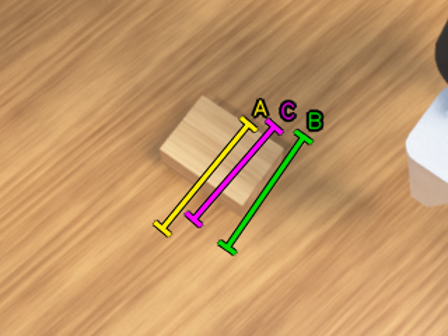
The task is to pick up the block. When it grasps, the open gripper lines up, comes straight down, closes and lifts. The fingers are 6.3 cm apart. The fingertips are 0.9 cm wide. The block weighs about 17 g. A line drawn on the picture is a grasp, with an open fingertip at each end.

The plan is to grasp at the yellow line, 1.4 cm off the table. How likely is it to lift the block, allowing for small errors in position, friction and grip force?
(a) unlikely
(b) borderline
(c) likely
c
